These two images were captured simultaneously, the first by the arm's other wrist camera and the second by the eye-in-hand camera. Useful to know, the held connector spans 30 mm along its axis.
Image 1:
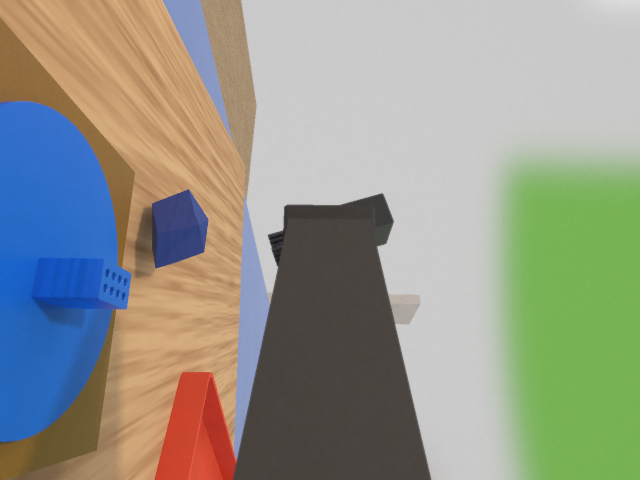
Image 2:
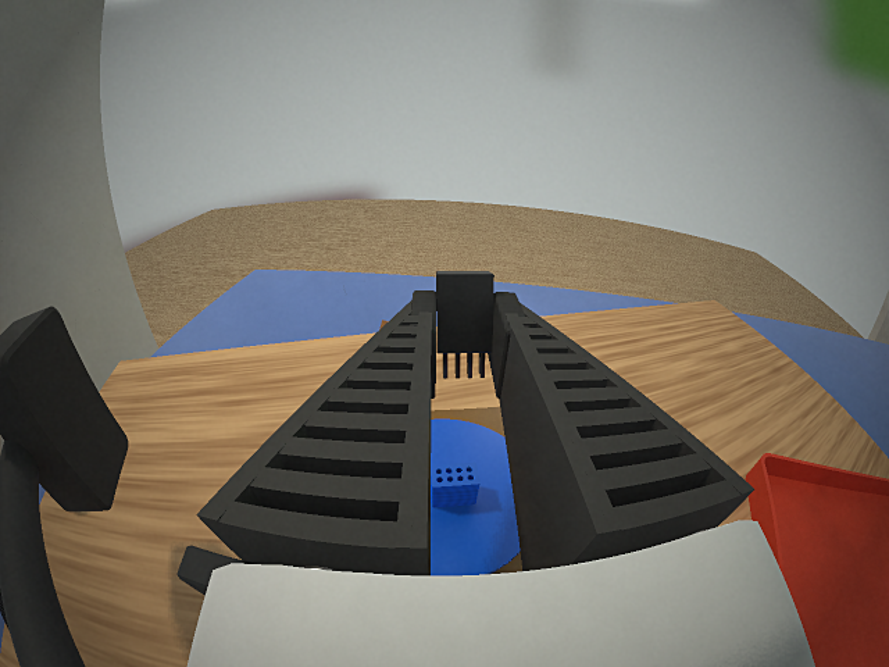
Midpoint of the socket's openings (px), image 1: [116, 285]
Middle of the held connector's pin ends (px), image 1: [272, 251]
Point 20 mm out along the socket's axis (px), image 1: [200, 286]
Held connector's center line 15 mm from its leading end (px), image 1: [330, 235]
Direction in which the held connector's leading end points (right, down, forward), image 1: [-0.96, 0.27, -0.09]
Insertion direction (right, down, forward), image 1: [-1.00, -0.02, -0.01]
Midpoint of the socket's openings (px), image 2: [454, 474]
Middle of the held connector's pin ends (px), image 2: [463, 375]
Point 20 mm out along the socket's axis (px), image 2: [457, 437]
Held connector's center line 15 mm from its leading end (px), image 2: [463, 325]
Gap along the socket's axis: 37 mm
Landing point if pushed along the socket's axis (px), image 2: [457, 452]
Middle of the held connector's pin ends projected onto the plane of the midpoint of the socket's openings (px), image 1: [124, 248]

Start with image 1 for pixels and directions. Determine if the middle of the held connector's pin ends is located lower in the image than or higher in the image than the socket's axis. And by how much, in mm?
9 mm higher

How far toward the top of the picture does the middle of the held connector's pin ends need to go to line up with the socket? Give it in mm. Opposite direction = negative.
-9

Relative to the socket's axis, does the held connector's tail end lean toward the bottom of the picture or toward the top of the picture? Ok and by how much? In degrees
17° up

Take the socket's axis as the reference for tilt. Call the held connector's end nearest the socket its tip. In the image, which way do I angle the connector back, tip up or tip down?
Tip up

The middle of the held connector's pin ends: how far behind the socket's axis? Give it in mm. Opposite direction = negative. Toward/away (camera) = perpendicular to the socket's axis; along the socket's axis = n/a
4

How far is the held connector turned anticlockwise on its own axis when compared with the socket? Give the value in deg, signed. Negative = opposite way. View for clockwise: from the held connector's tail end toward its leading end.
-4

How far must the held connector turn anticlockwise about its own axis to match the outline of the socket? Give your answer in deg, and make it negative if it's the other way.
4

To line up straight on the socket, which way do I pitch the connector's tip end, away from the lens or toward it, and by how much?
Away from the lens, 4°

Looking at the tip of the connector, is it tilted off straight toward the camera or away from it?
Toward

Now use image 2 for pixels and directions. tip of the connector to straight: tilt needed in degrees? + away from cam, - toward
+17°

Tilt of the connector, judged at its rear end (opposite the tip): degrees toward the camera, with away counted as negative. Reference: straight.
-17°

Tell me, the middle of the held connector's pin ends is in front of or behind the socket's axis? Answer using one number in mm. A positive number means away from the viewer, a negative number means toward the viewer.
10

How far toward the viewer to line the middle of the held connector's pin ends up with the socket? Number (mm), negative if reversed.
10
